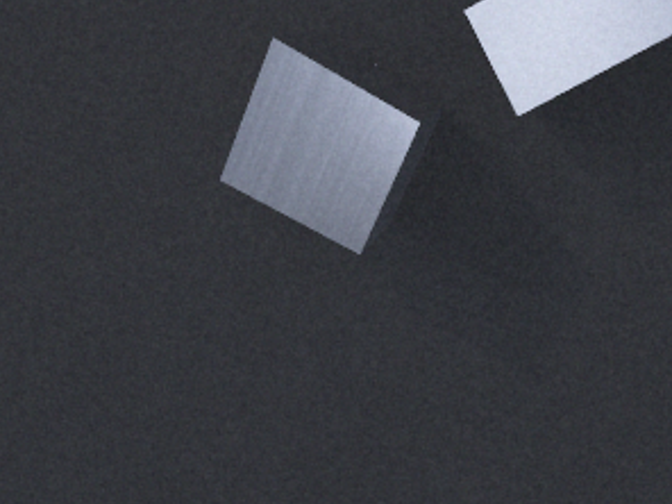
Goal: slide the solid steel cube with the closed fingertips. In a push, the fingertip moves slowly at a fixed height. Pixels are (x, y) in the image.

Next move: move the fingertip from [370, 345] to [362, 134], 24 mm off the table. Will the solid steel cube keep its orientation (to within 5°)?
No
